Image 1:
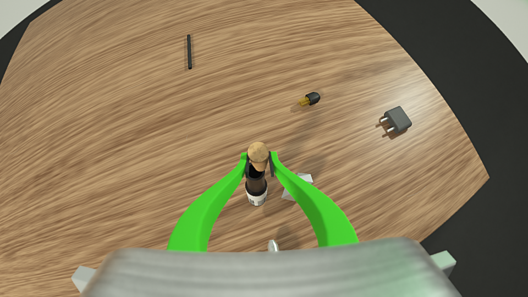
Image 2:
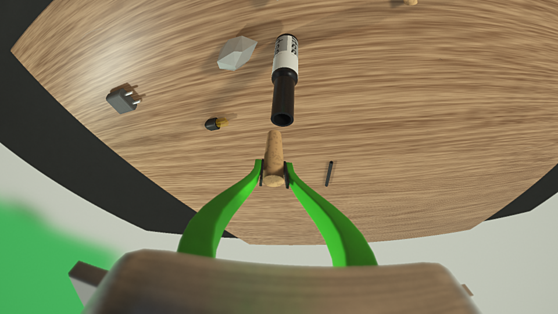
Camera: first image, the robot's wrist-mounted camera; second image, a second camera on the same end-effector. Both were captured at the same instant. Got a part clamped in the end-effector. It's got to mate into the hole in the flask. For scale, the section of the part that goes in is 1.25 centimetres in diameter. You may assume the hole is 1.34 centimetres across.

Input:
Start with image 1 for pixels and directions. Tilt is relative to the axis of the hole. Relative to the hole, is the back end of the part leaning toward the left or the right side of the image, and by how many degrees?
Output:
Toward the left side, 2 degrees

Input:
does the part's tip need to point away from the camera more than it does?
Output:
no

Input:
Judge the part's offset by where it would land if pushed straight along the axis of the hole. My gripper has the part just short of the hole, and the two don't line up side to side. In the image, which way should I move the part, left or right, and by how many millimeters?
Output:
Left, 5.0 mm

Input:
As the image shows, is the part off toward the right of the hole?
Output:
Yes

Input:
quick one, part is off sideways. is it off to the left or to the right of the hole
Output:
to the right
